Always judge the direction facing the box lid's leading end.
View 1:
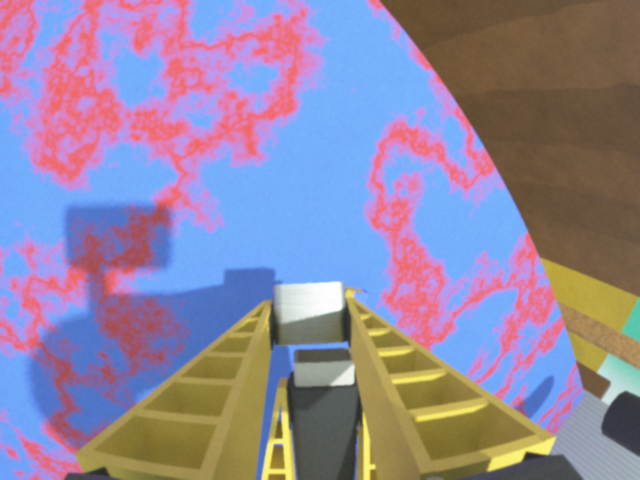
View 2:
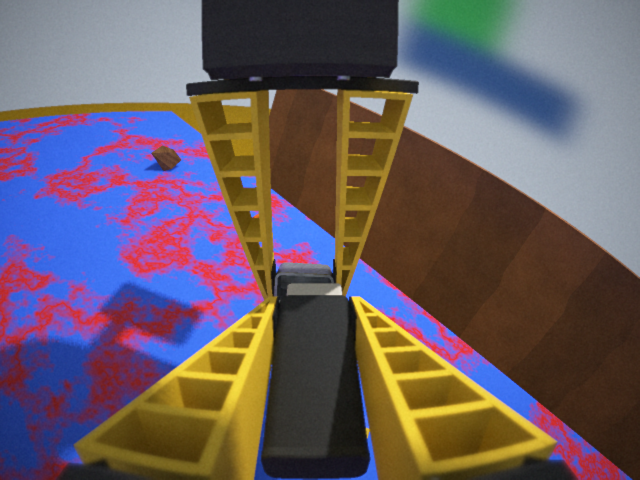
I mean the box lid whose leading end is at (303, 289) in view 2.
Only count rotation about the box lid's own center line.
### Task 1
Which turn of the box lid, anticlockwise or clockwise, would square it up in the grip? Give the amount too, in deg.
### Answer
Anticlockwise, 3°
